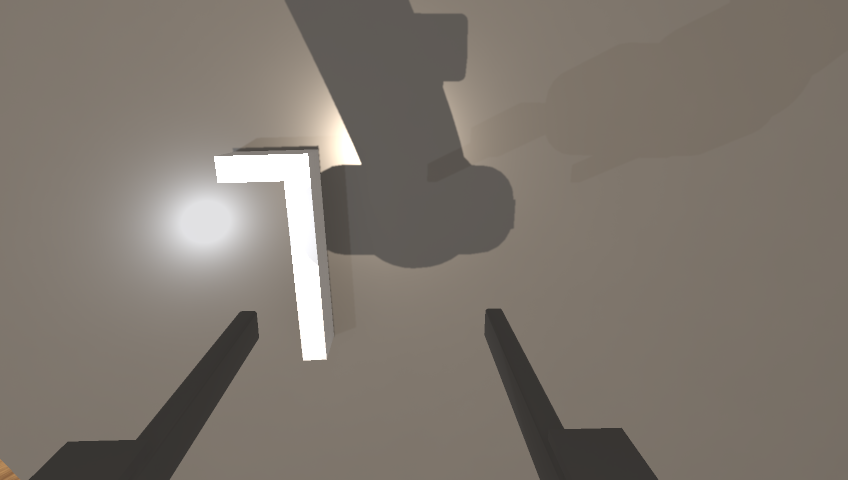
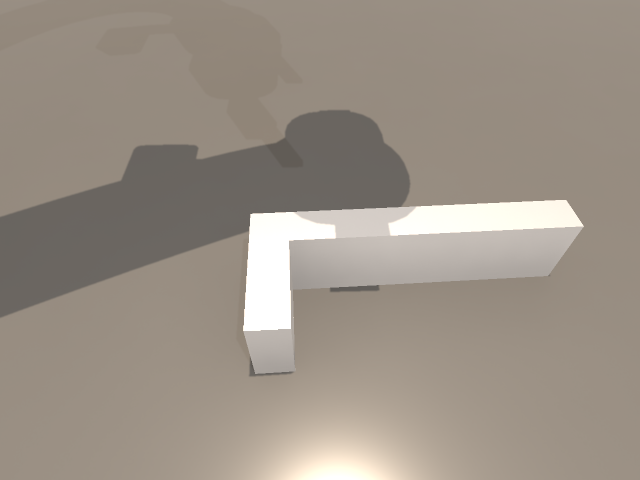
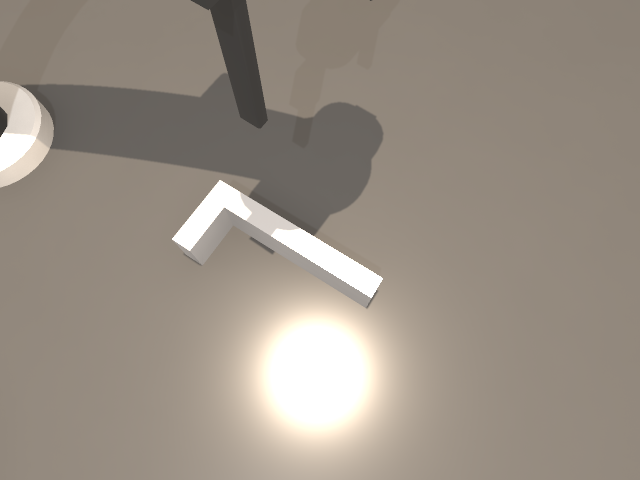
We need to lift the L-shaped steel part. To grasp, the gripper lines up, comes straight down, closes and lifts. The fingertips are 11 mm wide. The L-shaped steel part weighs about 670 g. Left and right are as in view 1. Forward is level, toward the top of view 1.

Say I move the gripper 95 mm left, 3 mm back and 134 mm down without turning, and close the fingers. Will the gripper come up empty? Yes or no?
Yes
